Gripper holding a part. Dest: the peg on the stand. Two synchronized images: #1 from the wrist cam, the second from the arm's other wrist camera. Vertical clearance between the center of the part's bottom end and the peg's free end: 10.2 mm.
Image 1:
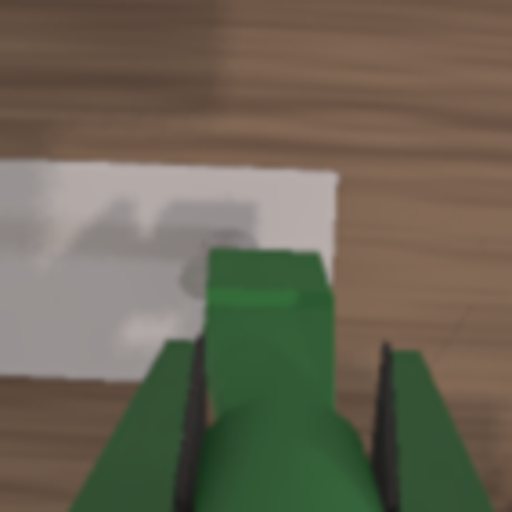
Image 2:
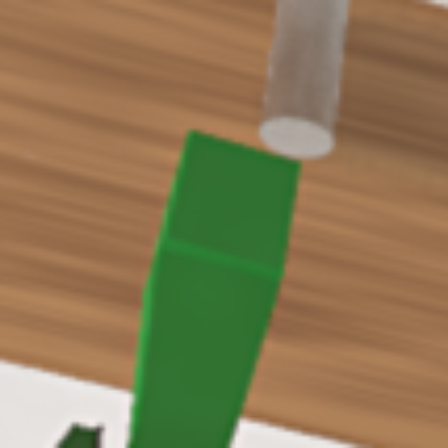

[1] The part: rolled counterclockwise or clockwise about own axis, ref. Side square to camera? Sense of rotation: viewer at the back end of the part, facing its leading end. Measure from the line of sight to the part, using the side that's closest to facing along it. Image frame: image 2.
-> Clockwise
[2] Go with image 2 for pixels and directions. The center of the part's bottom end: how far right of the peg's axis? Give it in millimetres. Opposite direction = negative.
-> -7.4
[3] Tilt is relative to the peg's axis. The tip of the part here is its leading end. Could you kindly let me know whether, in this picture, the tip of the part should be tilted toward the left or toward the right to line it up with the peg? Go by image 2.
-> The tip should be tilted toward the left.
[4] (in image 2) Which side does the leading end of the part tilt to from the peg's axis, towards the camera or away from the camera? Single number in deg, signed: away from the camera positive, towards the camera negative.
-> 8
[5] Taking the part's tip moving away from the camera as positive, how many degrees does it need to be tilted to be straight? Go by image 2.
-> -8°
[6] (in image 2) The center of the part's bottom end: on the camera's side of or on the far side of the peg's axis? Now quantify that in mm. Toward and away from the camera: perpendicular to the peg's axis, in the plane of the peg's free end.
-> Camera's side, 1.4 mm
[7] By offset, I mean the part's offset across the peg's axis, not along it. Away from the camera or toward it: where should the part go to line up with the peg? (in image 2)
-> Away from it
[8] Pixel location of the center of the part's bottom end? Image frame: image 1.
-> (263,290)
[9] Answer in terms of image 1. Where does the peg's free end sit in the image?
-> (212,278)
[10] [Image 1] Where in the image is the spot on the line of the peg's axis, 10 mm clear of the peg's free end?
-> (207,287)
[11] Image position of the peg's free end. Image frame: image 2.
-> (296,138)
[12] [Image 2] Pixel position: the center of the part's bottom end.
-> (234,179)
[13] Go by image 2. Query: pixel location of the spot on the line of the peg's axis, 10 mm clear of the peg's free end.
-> (289,192)
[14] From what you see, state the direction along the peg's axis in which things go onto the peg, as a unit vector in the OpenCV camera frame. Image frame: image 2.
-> [0.15, -0.85, 0.51]
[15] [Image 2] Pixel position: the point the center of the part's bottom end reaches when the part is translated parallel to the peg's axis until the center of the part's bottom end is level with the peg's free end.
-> (242,123)
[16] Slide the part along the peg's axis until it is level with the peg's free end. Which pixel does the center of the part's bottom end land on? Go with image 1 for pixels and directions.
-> (264,281)
